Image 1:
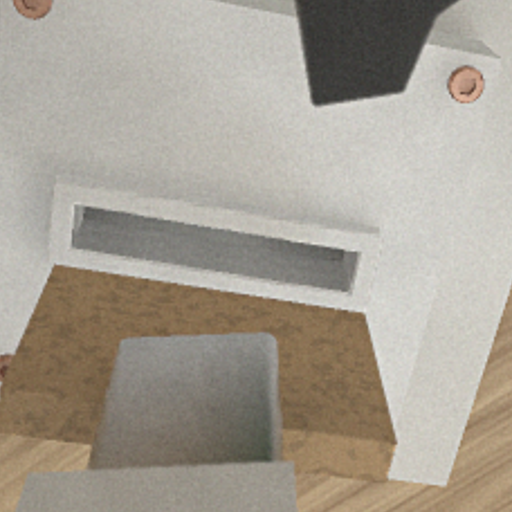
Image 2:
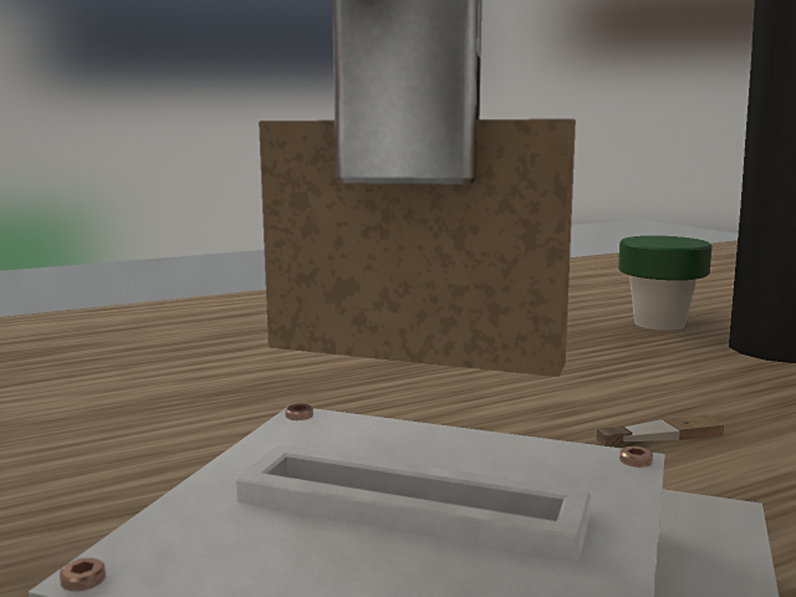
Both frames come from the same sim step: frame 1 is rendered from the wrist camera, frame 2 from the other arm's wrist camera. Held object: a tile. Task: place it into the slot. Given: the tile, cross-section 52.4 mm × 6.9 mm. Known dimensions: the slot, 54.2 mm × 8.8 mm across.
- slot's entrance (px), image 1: (216, 251)
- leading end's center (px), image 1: (210, 306)
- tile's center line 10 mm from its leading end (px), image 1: (208, 333)
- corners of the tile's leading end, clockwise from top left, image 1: (54, 263), (364, 312), (356, 347), (51, 301)
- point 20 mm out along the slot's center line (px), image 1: (212, 295)
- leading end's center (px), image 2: (411, 356)
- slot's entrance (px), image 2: (409, 483)
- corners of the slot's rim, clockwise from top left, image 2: (264, 472), (286, 454), (564, 496), (556, 519)
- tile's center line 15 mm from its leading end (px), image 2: (410, 271)
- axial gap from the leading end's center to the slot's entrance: 24 mm
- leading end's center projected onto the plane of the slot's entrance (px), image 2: (411, 483)
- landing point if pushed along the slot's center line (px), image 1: (214, 252)

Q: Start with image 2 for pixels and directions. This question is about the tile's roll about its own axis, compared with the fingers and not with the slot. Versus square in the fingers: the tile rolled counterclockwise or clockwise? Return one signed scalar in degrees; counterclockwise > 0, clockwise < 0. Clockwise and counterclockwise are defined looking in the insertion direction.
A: -12.3
